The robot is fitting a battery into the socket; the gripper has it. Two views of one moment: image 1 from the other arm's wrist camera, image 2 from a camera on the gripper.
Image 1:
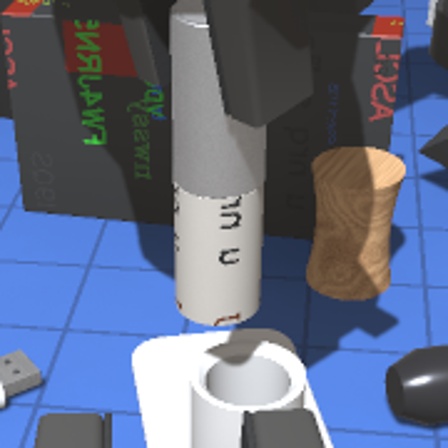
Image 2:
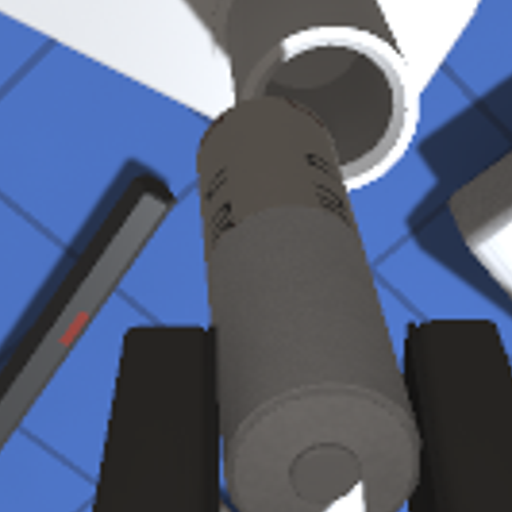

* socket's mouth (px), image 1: (247, 374)
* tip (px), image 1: (217, 302)
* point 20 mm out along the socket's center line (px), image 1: (250, 299)
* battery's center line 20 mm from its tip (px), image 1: (218, 223)
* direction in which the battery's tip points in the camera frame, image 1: [0.03, 0.79, 0.61]
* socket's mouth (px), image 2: (328, 112)
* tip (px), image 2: (265, 159)
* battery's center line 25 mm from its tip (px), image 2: (283, 252)
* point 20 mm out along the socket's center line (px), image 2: (347, 175)
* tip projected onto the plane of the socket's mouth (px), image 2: (257, 117)
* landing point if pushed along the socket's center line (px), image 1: (217, 353)
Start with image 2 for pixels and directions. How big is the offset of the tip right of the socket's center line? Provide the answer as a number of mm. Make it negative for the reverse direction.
-9.9
